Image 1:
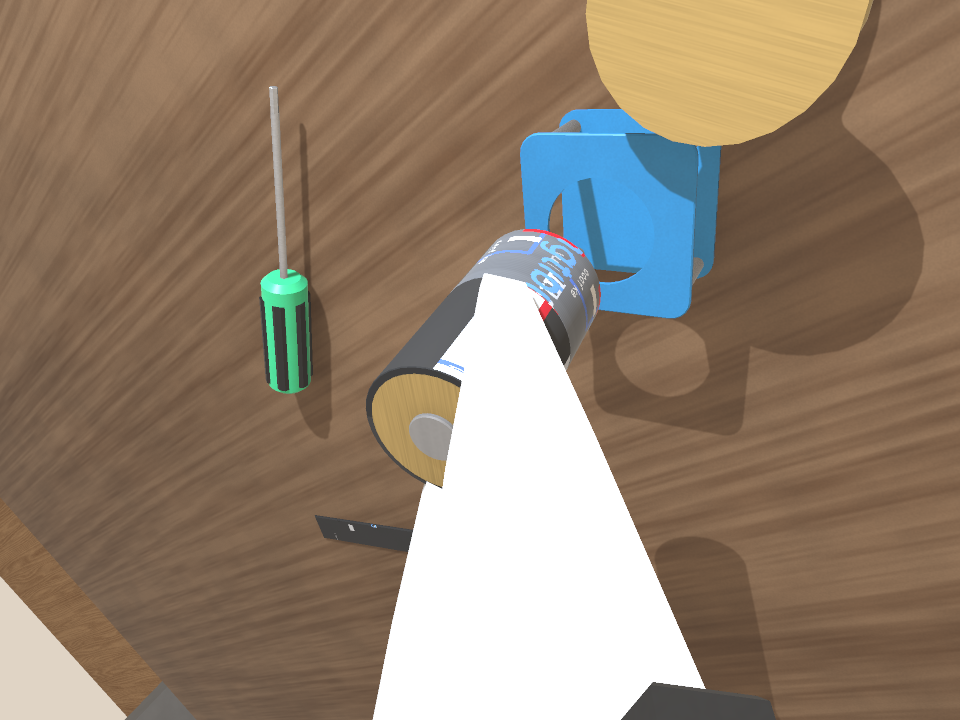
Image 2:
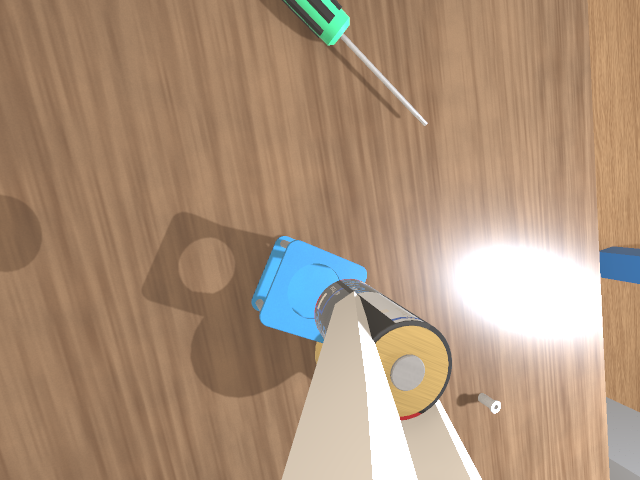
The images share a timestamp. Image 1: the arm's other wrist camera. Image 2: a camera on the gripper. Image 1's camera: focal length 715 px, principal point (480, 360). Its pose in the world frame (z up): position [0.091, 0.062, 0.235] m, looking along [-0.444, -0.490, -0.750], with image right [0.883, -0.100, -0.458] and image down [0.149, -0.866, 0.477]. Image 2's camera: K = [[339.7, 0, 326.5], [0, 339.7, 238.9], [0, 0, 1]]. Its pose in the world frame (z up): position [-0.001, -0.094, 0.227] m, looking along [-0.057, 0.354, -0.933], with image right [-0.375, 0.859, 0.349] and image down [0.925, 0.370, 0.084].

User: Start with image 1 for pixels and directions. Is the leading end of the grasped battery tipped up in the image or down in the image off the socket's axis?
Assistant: Up

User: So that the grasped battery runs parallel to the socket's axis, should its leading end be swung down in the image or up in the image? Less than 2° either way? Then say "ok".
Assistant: Down

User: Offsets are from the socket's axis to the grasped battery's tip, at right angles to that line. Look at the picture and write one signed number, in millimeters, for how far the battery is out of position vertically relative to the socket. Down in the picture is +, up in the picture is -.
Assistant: -1.3 mm

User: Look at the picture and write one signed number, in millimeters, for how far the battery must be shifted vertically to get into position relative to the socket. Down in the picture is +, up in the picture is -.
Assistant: +1.3 mm

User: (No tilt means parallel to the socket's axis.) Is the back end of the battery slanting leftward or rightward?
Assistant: It slants rightward.

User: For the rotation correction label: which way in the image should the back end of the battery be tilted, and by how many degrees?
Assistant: Left, 4°
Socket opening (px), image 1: (599, 232)
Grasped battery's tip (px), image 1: (539, 286)
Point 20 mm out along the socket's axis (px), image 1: (576, 256)
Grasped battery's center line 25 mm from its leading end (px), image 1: (504, 337)
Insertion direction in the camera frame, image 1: [0.46, -0.48, 0.75]
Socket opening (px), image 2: (315, 291)
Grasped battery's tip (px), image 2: (347, 311)
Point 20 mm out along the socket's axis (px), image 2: (326, 299)
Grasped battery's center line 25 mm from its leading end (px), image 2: (365, 330)
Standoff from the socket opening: 44.6 mm
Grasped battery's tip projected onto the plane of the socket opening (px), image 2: (317, 291)
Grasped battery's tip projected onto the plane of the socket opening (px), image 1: (596, 228)
